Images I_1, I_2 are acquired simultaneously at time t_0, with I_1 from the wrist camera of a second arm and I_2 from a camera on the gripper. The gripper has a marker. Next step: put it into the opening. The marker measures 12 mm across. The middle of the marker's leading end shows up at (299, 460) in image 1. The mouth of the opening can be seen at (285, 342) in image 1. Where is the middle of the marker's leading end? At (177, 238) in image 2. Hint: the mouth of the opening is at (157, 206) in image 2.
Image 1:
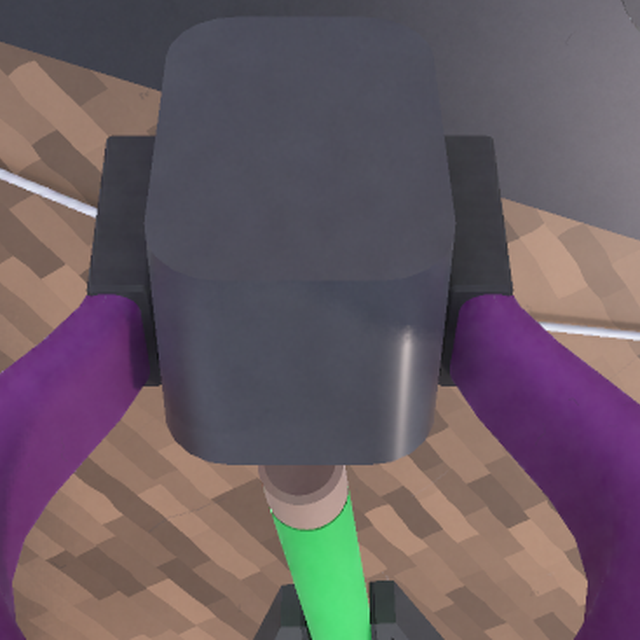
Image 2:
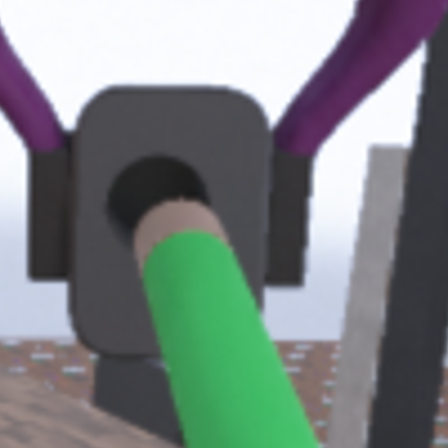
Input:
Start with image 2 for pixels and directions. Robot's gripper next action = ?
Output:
Swing the marker's rear end 5 deg left and 14 deg toward the top of the picture, pivoting on its leading end. Move the marker 2 mm left. Then push it straight in.
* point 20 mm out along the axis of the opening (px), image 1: (286, 441)
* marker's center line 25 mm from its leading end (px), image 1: (314, 521)
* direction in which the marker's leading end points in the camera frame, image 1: [-0.09, -0.56, -0.82]
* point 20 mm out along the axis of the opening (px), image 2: (162, 222)
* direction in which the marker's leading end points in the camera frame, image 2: [0.00, -0.44, 0.90]
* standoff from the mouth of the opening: 26 mm
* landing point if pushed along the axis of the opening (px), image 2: (168, 216)
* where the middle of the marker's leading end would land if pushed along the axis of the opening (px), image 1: (299, 333)
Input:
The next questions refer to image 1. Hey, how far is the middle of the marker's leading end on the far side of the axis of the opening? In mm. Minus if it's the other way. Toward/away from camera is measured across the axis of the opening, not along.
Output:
1
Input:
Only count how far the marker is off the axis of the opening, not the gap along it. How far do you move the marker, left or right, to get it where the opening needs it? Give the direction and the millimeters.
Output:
2 mm left
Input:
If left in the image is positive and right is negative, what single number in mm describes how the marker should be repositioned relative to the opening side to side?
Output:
+2 mm
